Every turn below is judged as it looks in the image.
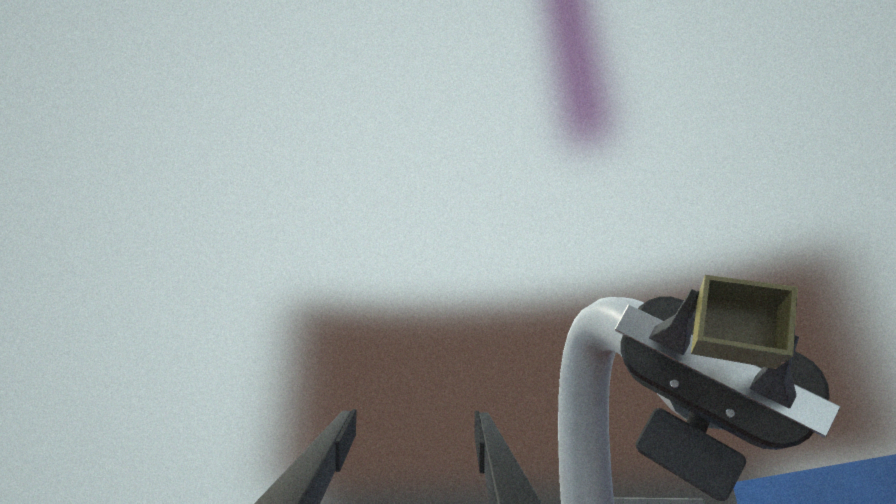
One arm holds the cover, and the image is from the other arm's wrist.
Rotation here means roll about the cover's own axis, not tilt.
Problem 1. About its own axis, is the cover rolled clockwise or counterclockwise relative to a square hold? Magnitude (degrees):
Counterclockwise, 19 deg
